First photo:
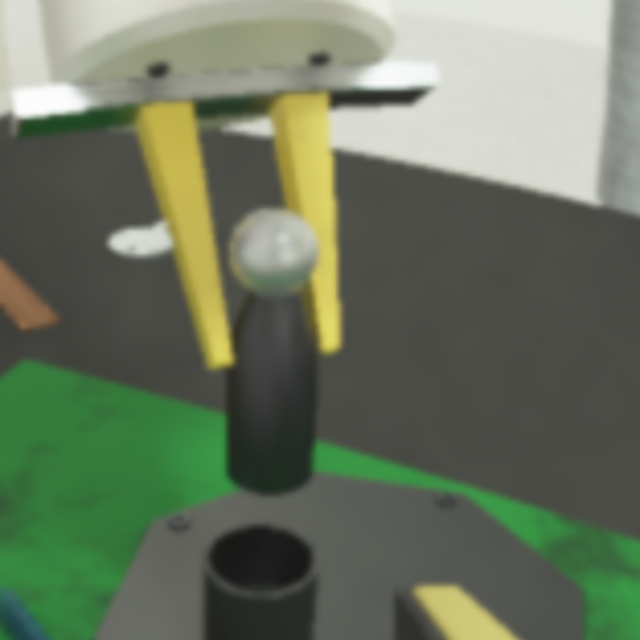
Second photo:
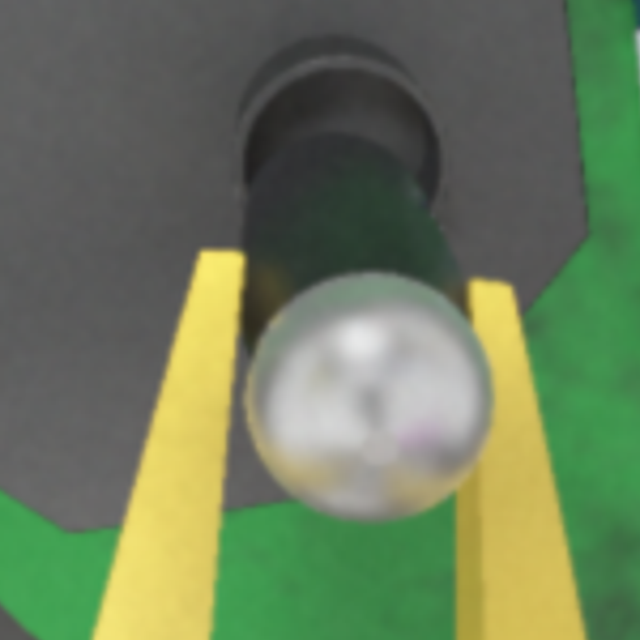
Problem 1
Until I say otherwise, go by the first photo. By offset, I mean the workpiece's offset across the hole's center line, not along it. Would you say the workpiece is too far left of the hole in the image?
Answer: No
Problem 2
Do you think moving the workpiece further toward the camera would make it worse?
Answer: No
